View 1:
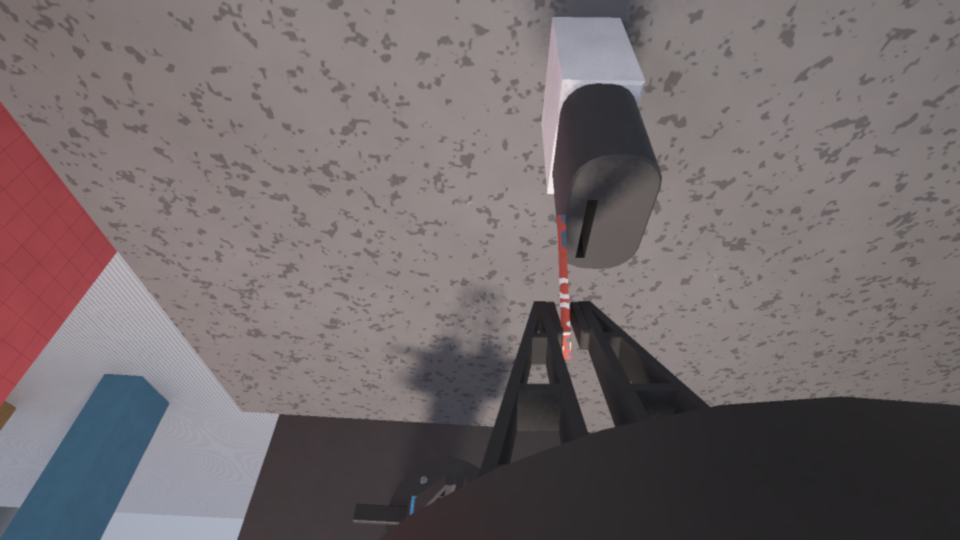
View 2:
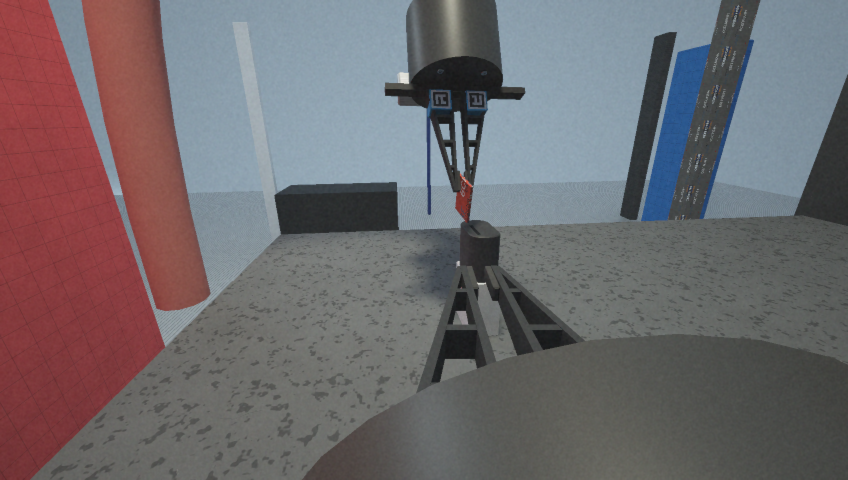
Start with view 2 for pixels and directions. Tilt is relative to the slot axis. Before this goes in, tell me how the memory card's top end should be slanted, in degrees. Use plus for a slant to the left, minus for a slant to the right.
+4°
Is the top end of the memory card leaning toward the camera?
Yes
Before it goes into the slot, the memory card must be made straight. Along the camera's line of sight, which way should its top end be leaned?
Away from the camera
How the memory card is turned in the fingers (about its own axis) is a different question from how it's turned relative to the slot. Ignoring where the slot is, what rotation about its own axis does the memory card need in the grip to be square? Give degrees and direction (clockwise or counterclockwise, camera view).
10° clockwise
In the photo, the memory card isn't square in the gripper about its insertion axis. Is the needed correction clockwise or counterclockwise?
Clockwise
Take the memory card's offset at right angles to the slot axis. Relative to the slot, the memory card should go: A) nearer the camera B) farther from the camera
A
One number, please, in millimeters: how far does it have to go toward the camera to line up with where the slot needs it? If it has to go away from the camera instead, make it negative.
+5.1 mm
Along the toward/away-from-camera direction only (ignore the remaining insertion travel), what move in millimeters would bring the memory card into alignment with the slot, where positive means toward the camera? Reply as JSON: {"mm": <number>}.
{"mm": 5.1}
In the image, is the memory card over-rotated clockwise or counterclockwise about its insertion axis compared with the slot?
counterclockwise
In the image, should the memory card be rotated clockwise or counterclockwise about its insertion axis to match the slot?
clockwise
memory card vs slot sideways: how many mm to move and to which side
10.9 mm, right
